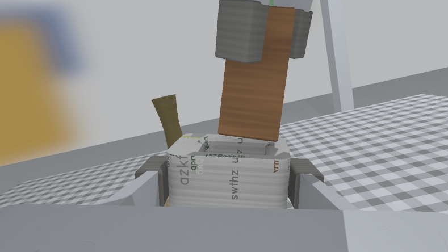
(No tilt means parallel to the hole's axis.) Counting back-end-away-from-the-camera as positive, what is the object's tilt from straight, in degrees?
9 degrees
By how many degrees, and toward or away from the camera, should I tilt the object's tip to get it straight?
9 degrees, away from the camera.
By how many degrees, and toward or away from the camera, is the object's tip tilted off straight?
9 degrees, toward the camera.
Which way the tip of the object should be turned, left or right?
It should be turned to the right.
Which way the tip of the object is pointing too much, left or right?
It points too much to the left.
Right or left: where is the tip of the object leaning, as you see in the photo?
left
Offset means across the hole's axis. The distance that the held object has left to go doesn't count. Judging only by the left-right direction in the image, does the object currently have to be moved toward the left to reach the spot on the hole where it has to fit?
Yes
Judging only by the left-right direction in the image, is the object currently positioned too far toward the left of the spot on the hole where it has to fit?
No
